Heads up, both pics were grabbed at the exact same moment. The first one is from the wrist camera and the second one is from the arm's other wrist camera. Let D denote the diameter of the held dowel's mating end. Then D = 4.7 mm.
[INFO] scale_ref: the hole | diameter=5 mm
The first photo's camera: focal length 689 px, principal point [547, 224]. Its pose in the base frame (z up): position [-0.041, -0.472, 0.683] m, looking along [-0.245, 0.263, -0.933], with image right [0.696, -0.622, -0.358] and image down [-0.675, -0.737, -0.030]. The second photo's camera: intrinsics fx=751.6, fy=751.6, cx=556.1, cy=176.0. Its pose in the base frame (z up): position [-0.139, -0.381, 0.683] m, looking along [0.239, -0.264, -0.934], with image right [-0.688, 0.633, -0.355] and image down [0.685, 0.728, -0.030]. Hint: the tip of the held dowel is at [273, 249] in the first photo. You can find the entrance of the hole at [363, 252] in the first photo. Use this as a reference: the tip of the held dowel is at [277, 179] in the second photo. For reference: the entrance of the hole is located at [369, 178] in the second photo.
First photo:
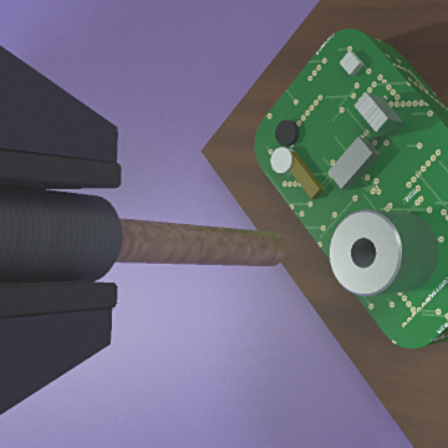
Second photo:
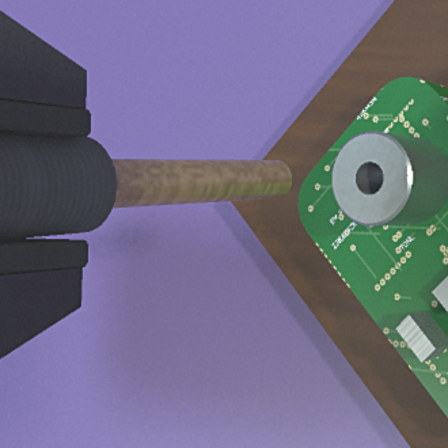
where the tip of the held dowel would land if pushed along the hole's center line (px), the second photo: [371, 182]
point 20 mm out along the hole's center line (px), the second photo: [274, 173]
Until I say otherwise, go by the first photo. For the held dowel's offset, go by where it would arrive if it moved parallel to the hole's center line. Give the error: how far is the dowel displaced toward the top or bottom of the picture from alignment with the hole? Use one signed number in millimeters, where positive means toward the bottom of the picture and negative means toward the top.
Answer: -0.7 mm
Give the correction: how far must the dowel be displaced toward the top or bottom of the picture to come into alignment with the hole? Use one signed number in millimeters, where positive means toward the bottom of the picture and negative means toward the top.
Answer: +0.7 mm
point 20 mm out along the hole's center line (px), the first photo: [274, 254]
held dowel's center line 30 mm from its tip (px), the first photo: [45, 236]
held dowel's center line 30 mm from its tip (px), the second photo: [33, 185]
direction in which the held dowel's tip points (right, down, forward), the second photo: [0.36, -0.01, 0.93]
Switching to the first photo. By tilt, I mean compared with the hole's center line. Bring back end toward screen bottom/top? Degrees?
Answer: Toward screen bottom, 3°
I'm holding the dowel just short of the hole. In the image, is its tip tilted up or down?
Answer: Down
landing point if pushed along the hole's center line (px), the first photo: [361, 248]
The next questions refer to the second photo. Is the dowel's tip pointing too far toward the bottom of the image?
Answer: No
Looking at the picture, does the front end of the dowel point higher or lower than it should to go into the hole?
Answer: higher
